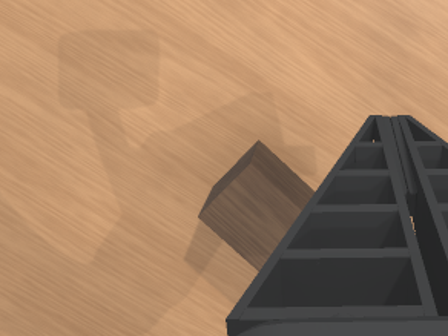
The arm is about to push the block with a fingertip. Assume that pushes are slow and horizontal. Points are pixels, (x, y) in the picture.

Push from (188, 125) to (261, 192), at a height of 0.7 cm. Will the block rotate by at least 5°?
No
